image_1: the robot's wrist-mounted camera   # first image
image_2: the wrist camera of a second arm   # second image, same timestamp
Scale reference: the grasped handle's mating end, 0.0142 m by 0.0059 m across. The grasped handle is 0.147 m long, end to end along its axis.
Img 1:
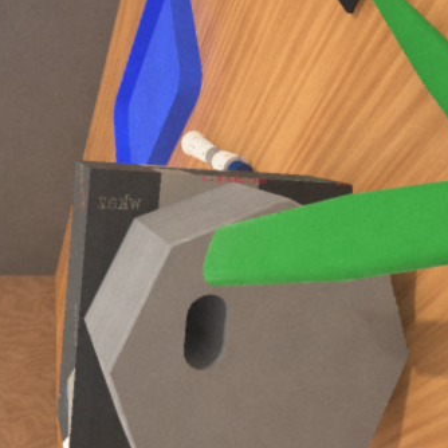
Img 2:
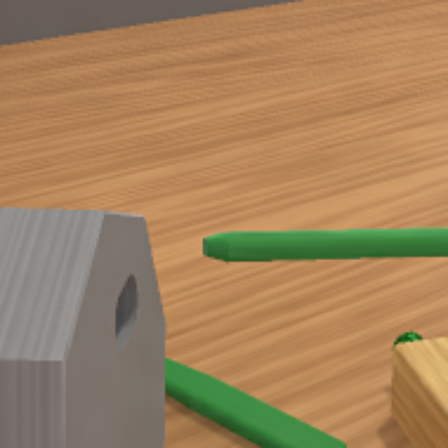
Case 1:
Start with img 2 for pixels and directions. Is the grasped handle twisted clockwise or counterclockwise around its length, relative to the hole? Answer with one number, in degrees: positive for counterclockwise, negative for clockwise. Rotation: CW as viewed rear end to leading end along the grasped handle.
-19
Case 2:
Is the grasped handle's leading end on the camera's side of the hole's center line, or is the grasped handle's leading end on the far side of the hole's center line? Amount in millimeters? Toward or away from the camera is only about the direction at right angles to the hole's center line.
Far side, 19 mm
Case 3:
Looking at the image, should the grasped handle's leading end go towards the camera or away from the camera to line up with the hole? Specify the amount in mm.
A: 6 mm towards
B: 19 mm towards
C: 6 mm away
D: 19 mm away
B
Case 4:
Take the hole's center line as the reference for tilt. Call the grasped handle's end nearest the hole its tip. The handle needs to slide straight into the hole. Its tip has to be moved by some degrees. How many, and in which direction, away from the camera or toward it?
16 degrees, away from the camera.
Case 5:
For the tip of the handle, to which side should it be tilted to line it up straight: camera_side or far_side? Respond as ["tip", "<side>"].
["tip", "far_side"]
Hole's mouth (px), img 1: (206,332)
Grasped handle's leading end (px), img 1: (213,256)
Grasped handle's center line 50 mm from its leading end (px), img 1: (338,238)
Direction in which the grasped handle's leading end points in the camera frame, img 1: [-0.42, 0.20, 0.89]
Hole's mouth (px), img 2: (126,312)
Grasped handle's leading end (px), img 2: (204,247)
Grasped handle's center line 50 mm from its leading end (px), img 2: (426,242)
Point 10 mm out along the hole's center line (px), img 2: (176,313)
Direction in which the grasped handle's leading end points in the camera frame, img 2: [-0.97, 0.05, -0.24]
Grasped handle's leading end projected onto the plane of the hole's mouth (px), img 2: (147,245)
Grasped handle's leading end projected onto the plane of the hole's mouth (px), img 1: (196,246)
